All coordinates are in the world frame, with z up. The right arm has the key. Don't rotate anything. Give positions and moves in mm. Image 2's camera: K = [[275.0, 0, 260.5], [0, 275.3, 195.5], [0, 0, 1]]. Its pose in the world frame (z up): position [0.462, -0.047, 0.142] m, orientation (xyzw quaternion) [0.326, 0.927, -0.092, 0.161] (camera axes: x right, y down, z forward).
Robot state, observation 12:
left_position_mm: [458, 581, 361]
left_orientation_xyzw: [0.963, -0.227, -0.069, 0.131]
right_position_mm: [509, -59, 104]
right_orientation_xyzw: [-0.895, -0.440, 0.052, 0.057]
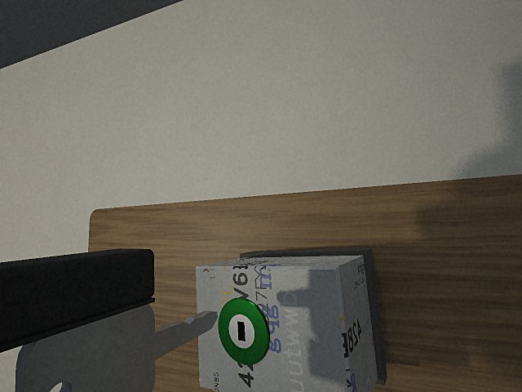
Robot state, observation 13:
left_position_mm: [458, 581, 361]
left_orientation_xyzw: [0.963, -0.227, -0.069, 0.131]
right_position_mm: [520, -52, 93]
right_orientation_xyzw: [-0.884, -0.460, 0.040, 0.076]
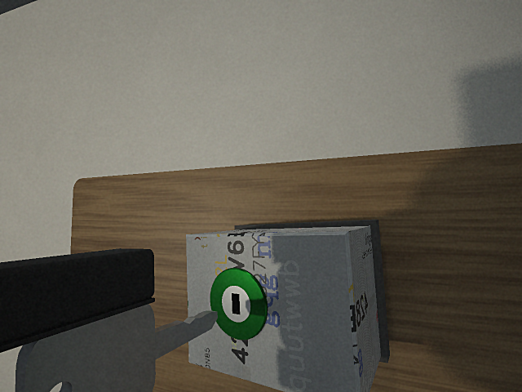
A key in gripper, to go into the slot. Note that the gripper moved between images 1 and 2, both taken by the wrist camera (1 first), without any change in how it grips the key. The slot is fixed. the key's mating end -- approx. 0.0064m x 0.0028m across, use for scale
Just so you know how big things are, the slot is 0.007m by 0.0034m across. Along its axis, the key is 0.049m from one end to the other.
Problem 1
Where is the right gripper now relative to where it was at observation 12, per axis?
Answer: [11, 7, -11]
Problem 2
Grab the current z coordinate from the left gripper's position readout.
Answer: 361
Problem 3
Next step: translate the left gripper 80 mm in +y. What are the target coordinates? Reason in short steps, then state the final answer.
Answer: Now at [458, 581, 361]
Move by [0, 80, 0]
x: 458 + 0 = 458
y: 581 + 80 = 661
z: 361 + 0 = 361
Answer: [458, 661, 361]
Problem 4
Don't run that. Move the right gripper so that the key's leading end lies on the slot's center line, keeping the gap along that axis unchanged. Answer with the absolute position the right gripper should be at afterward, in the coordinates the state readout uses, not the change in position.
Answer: [520, -52, 93]
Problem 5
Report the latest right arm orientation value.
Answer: [-0.884, -0.460, 0.040, 0.076]
